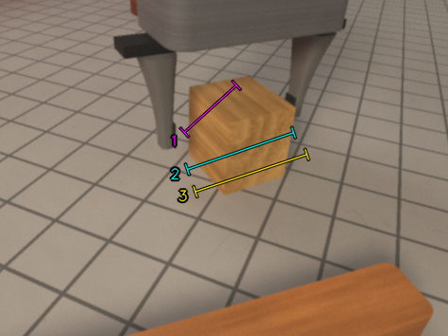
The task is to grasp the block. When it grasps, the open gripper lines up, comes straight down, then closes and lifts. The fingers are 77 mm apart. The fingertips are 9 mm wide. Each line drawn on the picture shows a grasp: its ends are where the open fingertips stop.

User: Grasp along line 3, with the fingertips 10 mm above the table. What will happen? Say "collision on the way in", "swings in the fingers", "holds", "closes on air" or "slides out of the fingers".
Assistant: holds
